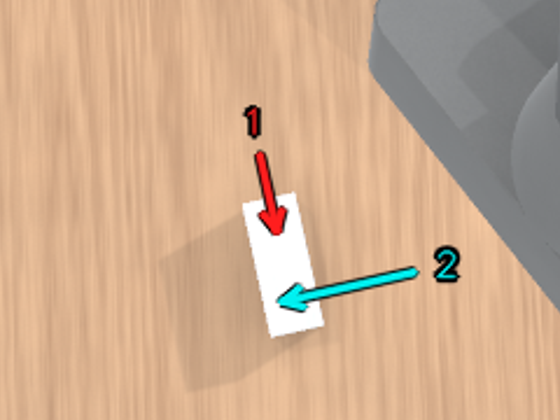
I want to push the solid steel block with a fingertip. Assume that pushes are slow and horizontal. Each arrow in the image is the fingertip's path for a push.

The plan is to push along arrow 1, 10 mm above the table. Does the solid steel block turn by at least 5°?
No
